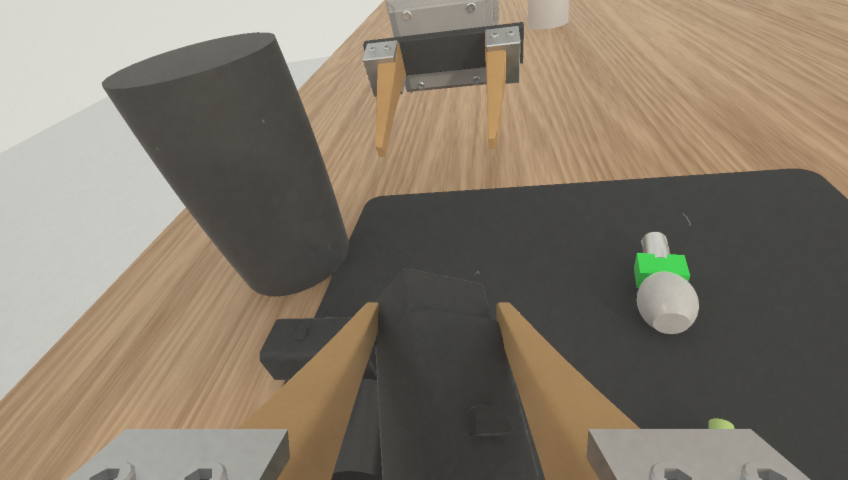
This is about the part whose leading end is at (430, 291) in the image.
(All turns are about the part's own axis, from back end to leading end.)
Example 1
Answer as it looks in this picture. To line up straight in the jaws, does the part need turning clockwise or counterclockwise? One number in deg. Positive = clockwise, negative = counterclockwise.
-31
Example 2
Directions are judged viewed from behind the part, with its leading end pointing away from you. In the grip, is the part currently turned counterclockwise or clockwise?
clockwise
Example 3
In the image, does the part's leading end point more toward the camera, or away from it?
away
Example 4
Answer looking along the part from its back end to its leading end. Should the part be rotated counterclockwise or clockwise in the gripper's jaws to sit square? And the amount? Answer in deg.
31° counterclockwise
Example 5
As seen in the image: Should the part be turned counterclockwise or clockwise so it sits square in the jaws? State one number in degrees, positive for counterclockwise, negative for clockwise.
31
